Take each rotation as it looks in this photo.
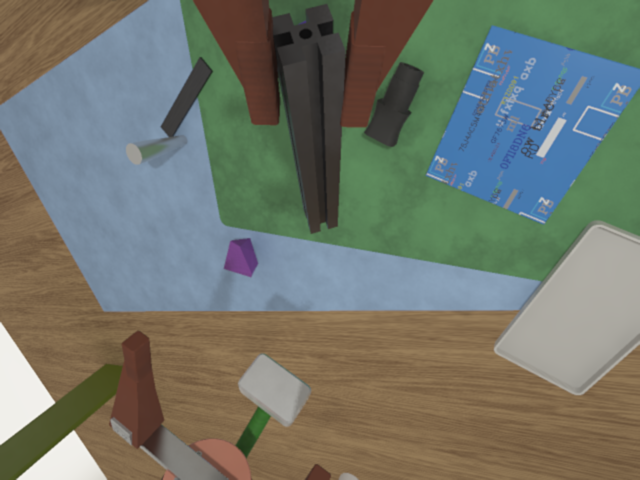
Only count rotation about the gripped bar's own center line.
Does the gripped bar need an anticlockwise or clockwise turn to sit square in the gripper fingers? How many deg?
Clockwise, 16°
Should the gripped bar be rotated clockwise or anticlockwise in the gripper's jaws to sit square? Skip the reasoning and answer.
Clockwise
